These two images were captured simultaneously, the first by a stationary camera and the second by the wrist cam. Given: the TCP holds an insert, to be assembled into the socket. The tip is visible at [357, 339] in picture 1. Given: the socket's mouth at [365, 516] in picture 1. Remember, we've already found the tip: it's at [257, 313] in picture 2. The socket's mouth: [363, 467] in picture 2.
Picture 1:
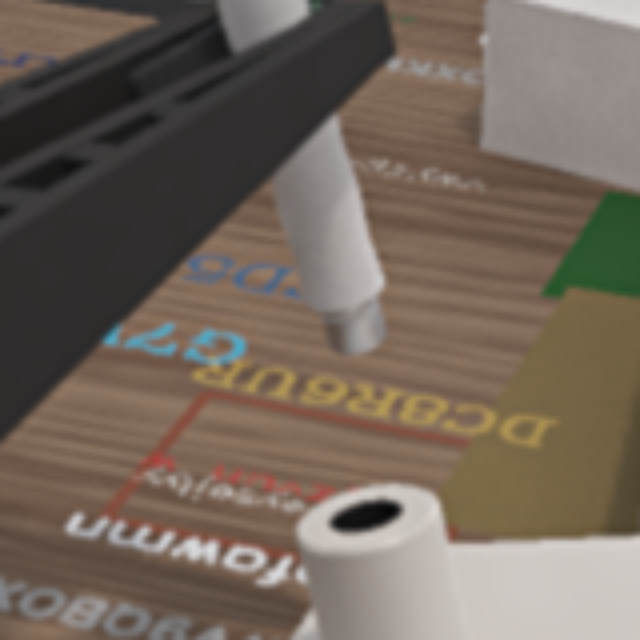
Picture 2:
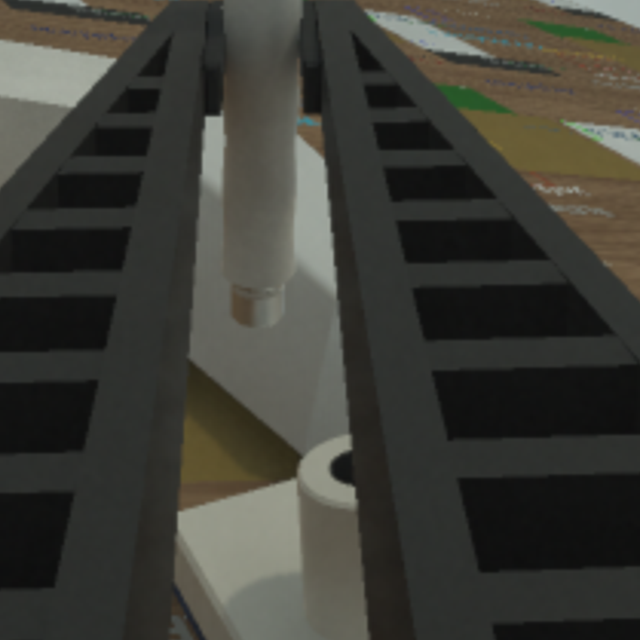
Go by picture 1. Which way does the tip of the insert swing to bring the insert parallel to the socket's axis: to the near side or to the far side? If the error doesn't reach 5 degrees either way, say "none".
near side
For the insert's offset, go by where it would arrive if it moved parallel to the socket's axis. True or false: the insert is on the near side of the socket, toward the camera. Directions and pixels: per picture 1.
False
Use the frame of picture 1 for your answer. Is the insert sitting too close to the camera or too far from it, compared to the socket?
Too far
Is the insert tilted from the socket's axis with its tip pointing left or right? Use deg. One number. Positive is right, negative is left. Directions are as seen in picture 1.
+2.1
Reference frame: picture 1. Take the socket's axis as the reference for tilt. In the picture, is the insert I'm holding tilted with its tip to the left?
No
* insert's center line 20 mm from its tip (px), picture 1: [305, 153]
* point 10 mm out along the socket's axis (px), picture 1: [341, 414]
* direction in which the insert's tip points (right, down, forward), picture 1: [0.27, 0.89, 0.38]
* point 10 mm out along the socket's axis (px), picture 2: [359, 374]
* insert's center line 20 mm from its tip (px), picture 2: [260, 143]
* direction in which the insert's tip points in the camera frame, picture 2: [-0.04, 0.94, 0.33]
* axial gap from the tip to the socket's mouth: 1.01 cm
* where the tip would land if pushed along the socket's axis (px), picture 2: [262, 400]
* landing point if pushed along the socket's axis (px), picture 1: [380, 437]
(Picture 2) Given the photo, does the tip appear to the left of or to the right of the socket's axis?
left
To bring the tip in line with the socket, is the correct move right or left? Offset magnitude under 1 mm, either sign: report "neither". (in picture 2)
right
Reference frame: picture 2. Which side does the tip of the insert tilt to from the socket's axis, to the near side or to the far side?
far side
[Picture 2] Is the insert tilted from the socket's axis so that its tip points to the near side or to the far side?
far side
